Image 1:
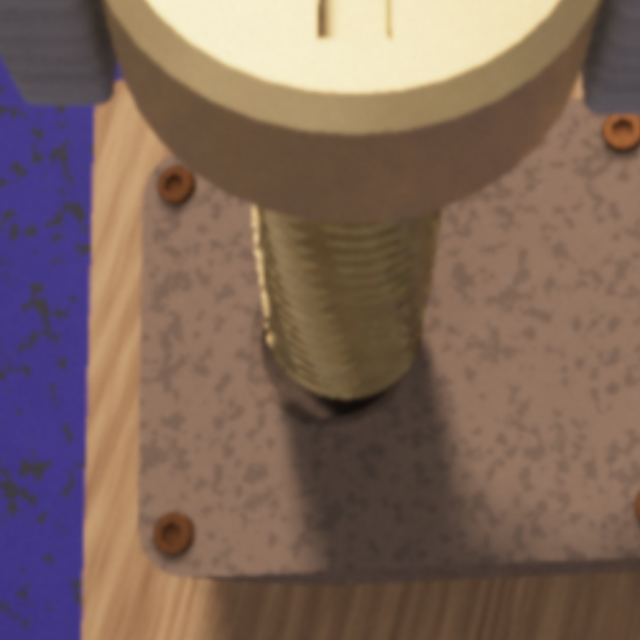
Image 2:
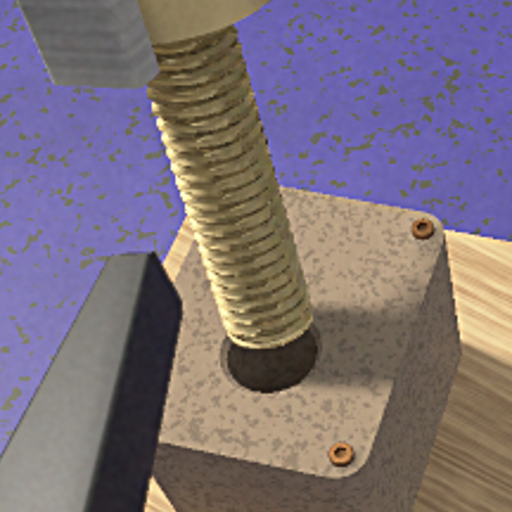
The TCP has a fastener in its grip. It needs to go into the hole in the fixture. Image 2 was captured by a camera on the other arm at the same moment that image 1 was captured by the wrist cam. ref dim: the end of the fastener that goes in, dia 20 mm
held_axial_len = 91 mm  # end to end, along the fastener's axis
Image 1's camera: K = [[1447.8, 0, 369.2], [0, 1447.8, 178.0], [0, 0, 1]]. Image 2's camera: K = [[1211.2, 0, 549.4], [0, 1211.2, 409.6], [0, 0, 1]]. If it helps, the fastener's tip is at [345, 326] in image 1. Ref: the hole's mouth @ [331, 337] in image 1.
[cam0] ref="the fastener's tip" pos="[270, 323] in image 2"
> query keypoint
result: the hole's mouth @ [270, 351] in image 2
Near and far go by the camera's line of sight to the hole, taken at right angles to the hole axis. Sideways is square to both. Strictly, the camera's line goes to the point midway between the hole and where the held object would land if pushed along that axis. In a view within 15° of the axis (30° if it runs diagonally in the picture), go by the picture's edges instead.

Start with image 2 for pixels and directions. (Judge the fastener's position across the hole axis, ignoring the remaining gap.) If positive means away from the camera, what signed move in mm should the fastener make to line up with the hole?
-3 mm
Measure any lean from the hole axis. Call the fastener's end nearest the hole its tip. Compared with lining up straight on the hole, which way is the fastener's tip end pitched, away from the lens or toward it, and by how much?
Toward the lens, 19.2°
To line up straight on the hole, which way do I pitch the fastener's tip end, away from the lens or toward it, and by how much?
Away from the lens, 19.2°
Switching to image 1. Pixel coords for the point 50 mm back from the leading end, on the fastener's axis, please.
[348, 146]
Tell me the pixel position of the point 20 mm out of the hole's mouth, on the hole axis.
[279, 307]
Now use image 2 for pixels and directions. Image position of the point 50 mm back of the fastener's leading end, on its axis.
[209, 120]
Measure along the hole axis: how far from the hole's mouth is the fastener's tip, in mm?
6 mm
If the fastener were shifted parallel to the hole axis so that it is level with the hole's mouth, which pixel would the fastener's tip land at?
[276, 337]
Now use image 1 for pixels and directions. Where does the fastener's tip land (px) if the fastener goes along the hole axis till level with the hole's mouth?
[358, 334]
